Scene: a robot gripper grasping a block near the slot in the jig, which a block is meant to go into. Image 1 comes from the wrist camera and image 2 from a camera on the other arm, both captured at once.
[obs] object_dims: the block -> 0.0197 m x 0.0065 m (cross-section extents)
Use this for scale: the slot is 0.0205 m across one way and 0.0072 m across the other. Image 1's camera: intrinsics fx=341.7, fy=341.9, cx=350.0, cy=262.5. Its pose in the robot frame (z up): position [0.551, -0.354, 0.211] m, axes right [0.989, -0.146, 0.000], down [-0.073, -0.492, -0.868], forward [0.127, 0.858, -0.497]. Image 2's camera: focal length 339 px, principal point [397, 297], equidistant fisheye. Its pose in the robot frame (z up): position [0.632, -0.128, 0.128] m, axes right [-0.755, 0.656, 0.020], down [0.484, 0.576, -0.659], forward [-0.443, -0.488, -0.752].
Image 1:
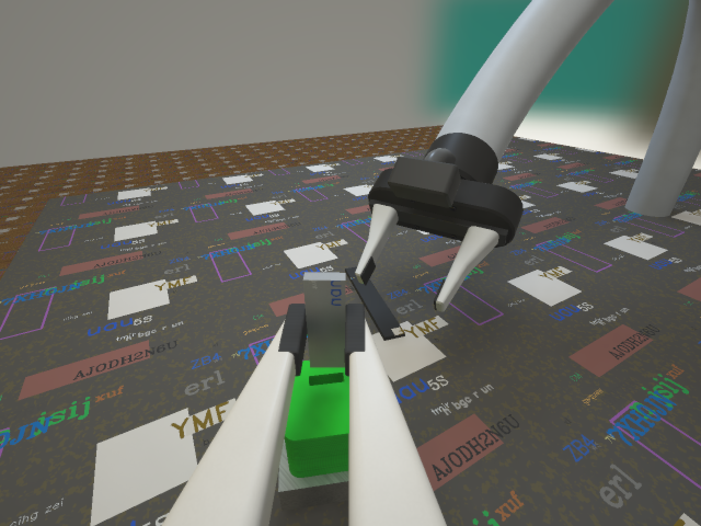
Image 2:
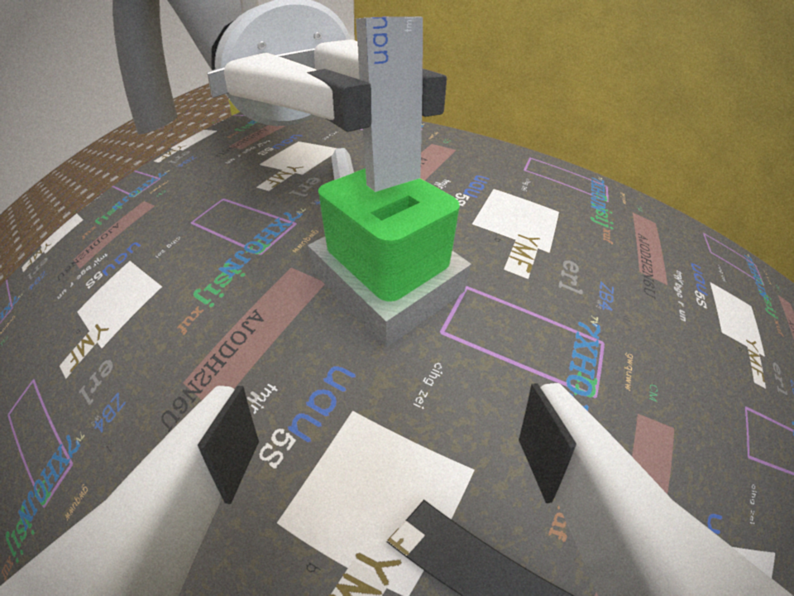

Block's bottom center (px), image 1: [328, 363]

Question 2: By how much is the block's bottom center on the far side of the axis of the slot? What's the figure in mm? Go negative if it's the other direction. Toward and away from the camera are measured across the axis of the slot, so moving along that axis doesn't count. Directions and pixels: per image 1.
+0.2
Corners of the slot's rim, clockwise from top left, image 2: [369, 212], [408, 195], [420, 202], [381, 220]
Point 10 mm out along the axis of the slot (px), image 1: [325, 366]
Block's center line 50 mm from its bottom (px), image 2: [390, 47]

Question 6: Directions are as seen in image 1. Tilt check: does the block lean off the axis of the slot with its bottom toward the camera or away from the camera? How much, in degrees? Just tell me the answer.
Away, 3 degrees

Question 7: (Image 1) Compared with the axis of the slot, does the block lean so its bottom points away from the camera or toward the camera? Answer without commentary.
Away
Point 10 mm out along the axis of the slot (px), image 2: [396, 185]
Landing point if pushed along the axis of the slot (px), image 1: [328, 378]
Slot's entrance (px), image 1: [326, 378]
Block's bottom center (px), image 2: [393, 181]
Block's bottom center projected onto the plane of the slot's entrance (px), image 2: [393, 208]
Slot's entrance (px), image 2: [395, 207]

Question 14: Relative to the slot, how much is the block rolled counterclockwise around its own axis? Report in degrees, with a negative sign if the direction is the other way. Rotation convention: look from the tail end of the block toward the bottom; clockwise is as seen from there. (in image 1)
-8

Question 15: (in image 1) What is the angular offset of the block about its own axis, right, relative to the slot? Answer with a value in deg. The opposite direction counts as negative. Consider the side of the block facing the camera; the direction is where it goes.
-8
